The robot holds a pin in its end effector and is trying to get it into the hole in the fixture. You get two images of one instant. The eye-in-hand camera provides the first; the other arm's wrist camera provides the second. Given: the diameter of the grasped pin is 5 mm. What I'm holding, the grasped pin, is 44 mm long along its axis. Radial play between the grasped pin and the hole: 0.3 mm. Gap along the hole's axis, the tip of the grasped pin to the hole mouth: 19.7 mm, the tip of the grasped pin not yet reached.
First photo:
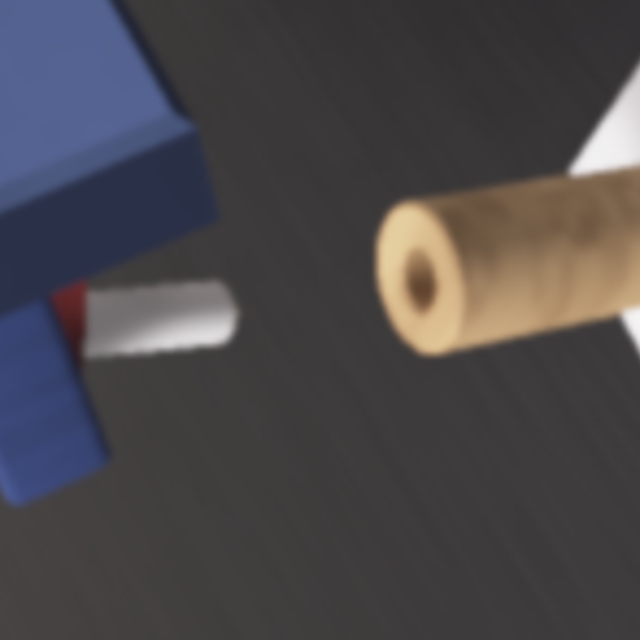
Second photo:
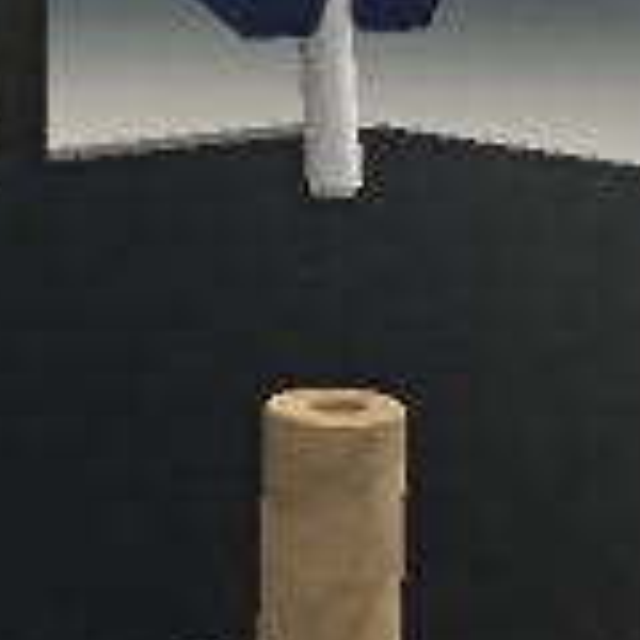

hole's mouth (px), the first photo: (416, 278)
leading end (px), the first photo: (224, 311)
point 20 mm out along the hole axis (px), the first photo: (213, 317)
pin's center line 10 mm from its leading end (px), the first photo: (119, 321)
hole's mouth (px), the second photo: (335, 404)
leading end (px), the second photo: (335, 196)
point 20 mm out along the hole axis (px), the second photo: (341, 196)
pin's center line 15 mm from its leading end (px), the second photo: (325, 38)
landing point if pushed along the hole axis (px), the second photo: (330, 400)
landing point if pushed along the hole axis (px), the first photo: (425, 272)

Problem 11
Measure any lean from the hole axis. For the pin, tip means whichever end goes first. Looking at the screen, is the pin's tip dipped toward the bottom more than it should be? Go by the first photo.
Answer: Yes

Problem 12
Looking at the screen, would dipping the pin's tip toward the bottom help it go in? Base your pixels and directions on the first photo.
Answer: No

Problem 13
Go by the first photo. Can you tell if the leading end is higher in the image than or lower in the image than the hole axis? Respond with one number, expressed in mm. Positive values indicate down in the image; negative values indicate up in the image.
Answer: -0.3

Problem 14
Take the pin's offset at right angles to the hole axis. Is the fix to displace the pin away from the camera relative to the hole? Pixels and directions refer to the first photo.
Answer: Yes

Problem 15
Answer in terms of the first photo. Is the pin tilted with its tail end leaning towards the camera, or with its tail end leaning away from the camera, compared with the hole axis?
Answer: towards

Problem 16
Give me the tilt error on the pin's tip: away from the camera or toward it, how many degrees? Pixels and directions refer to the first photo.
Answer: Away from the camera, 8°
